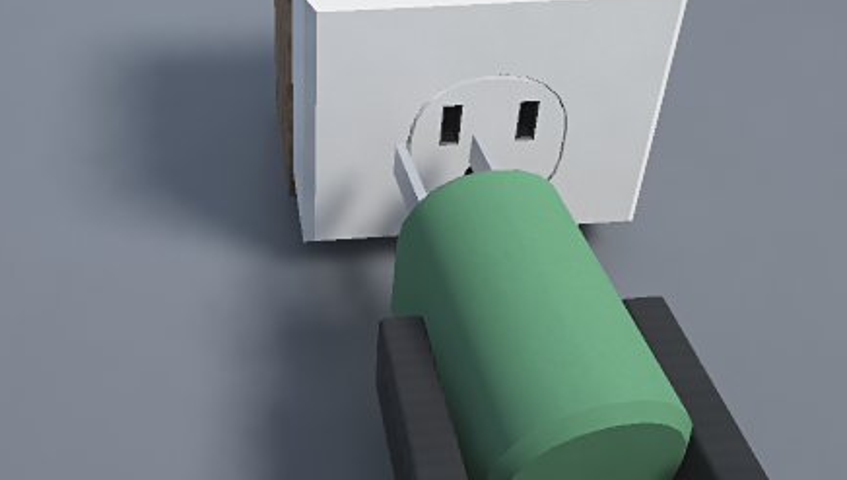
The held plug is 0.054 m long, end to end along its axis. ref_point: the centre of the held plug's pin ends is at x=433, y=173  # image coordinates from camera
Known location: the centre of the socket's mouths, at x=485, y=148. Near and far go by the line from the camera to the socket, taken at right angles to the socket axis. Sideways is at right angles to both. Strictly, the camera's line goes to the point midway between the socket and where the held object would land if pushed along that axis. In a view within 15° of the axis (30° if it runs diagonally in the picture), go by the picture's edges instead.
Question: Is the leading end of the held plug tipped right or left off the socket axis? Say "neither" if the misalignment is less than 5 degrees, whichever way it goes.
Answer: neither
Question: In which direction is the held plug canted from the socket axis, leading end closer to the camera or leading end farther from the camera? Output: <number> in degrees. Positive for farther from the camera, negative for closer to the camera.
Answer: -8
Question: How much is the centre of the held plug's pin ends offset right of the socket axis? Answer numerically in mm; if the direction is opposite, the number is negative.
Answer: -9
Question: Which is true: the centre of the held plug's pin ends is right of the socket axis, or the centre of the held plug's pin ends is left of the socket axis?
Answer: left
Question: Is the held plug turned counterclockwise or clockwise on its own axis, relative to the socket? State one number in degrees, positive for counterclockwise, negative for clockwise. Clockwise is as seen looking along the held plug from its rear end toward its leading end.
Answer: 1
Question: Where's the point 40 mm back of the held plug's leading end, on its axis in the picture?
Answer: x=534, y=398
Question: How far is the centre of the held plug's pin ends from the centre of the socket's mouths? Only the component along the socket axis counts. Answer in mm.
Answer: 4 mm
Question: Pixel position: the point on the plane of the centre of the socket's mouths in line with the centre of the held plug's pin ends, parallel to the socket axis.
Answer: x=428, y=159
